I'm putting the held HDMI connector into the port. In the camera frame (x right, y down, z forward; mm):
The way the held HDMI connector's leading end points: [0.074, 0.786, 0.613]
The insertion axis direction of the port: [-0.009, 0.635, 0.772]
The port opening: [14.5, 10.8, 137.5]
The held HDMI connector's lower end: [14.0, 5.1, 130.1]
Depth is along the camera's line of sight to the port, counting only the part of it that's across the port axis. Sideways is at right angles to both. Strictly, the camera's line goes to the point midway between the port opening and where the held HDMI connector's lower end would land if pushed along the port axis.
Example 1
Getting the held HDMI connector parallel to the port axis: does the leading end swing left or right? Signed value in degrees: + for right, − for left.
-7
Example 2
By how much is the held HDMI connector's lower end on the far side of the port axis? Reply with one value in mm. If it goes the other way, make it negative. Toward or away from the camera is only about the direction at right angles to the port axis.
-0.5
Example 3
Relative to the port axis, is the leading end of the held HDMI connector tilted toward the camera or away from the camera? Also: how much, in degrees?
Toward, 11°
